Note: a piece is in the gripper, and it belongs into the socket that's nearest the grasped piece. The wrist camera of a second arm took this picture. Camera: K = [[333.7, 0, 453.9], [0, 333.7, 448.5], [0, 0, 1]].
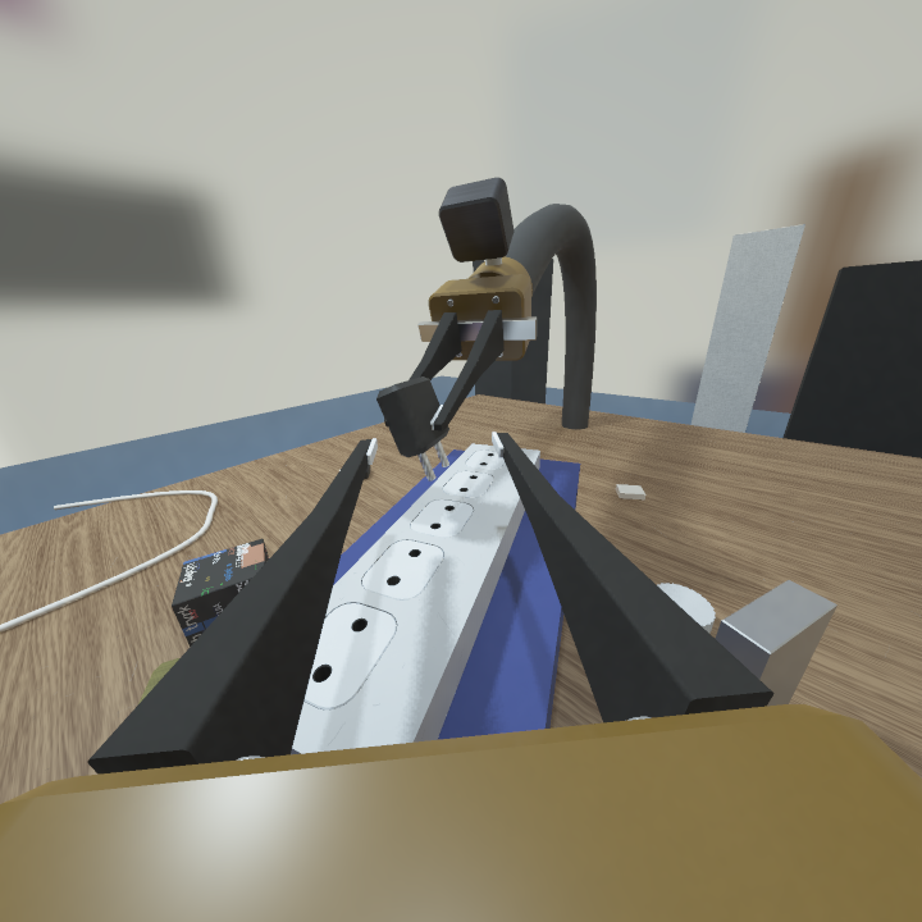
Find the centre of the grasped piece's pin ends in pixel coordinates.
[439, 472]
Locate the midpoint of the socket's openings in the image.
[443, 516]
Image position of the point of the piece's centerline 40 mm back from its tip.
[410, 401]
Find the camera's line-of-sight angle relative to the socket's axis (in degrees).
57°
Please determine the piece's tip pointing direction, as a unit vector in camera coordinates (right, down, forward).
[0.37, 0.91, 0.18]
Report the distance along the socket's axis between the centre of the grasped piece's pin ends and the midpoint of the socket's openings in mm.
27 mm
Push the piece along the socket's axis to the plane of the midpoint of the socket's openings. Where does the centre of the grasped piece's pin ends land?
[442, 516]
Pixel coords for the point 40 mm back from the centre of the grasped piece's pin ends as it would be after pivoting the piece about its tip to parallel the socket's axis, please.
[434, 398]
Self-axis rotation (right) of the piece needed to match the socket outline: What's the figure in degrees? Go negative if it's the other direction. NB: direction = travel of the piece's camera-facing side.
-2
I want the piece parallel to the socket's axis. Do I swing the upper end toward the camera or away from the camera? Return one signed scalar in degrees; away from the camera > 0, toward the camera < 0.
-11
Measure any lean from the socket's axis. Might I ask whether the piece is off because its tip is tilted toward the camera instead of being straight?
Yes
